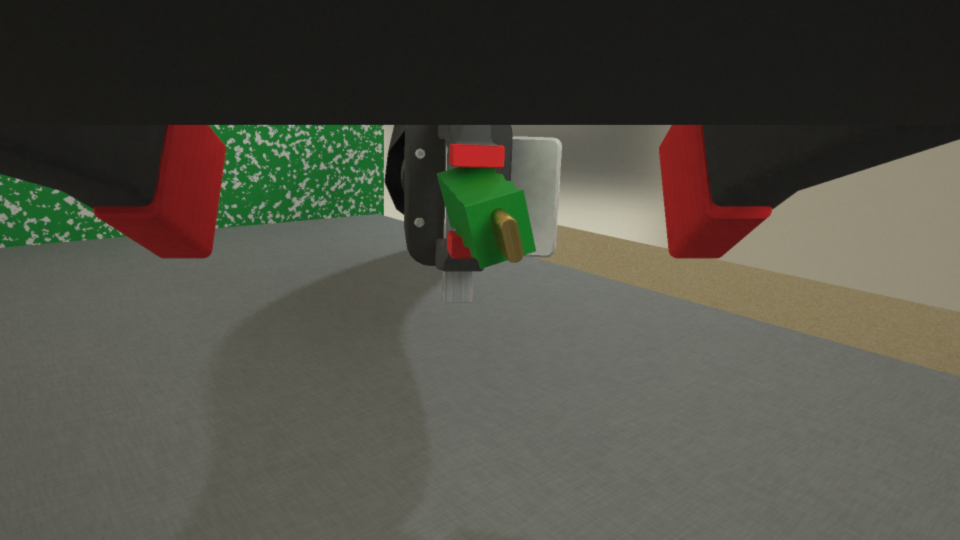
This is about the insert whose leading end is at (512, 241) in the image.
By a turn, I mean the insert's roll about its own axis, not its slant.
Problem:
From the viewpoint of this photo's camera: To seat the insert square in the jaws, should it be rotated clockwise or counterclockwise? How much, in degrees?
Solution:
17.4° clockwise

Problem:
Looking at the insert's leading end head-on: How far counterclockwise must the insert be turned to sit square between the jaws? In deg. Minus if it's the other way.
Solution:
-17.4

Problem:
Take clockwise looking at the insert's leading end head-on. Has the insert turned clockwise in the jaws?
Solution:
no

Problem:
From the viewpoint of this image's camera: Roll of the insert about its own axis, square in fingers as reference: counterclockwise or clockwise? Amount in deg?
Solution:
17.4° counterclockwise
